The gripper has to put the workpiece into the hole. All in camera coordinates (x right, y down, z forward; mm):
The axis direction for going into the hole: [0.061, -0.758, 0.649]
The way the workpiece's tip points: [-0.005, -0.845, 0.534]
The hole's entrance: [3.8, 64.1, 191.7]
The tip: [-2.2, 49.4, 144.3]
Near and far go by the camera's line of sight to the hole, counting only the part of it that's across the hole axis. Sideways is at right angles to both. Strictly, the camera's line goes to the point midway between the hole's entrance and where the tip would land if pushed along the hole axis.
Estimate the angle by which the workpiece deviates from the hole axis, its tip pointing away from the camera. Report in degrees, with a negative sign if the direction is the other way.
-8.2
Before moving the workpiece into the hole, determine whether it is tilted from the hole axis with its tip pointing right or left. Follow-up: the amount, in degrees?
Left, 3.9°
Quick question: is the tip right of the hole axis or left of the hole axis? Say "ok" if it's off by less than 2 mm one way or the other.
Left
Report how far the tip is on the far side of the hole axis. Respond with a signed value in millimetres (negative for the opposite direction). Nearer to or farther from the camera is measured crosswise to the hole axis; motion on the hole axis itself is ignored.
-45.4
